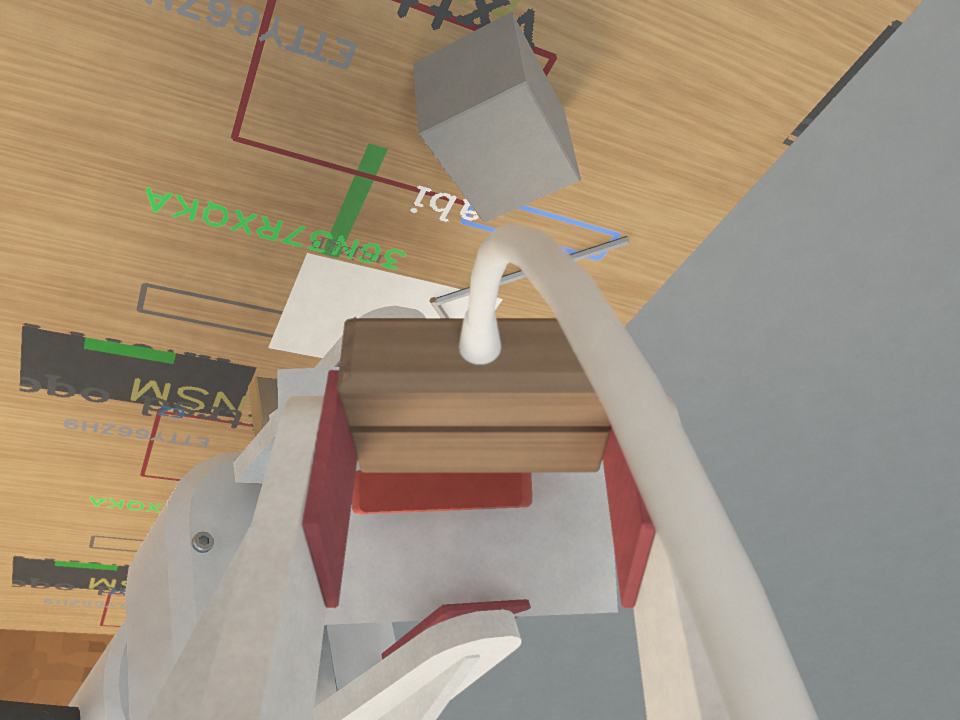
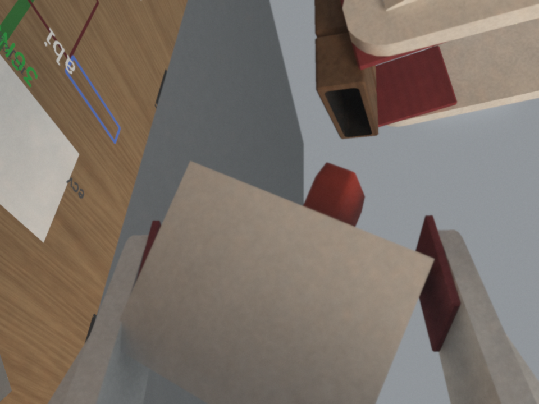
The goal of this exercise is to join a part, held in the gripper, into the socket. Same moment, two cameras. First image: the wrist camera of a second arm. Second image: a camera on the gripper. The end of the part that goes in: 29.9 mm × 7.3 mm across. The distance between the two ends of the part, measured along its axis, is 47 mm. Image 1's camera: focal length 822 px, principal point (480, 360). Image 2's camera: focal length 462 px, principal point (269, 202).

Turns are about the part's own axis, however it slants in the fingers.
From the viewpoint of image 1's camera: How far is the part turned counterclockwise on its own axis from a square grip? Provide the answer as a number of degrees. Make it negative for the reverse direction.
-14

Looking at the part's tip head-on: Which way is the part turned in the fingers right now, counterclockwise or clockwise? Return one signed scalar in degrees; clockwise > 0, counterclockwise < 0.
14
